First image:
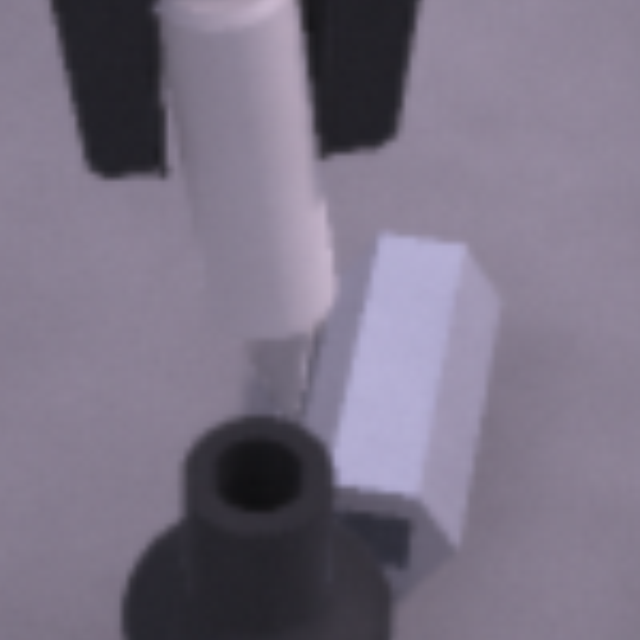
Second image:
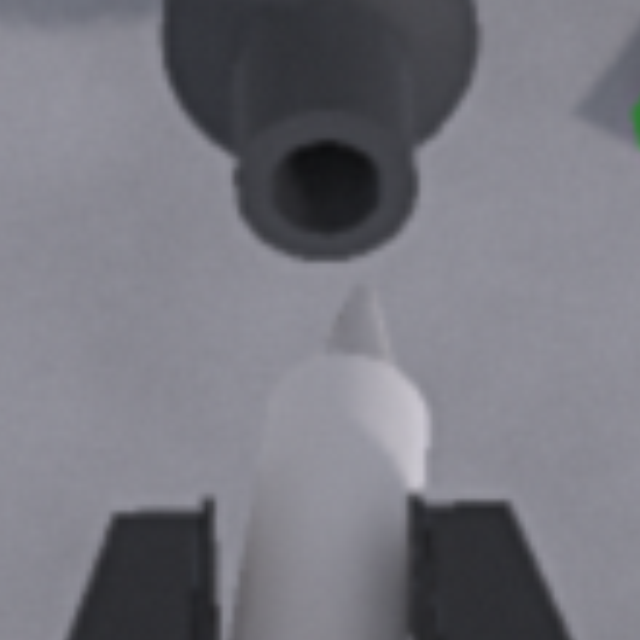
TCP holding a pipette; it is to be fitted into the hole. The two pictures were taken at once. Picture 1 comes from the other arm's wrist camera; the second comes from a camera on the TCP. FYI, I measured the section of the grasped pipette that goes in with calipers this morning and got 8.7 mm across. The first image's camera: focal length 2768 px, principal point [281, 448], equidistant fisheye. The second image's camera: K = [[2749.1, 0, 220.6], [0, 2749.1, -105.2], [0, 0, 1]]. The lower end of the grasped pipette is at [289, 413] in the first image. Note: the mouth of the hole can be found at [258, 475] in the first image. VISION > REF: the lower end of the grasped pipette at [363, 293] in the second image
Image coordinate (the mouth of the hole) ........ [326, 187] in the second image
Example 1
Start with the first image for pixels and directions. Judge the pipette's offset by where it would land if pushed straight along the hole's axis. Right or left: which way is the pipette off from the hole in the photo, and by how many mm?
Right, 3 mm
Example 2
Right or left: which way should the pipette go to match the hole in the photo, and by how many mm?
Left, 3 mm
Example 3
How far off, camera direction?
2 mm too close to the camera.
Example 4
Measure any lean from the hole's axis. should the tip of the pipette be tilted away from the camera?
yes
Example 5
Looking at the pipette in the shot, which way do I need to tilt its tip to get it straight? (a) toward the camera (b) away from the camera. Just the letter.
b
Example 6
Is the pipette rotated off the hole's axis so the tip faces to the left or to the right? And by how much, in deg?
Right, 6.6°
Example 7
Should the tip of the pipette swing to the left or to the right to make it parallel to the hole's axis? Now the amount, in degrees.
Left, 6.6°
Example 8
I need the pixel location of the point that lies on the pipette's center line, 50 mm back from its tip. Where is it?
[227, 17]
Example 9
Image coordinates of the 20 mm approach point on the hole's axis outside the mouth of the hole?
[258, 342]
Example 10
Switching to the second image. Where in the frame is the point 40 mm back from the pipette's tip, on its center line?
[320, 628]
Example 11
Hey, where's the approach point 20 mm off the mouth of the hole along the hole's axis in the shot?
[332, 335]
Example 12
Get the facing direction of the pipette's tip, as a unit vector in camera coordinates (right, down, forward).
[0.12, -0.44, 0.89]
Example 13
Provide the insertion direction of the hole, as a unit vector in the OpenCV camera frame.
[0.01, -0.48, 0.88]
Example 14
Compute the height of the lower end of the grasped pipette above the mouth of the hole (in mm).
12 mm
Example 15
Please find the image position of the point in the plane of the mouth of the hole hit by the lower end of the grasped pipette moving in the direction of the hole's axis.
[358, 209]
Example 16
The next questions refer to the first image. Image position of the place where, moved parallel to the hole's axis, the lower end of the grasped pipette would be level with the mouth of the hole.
[288, 489]
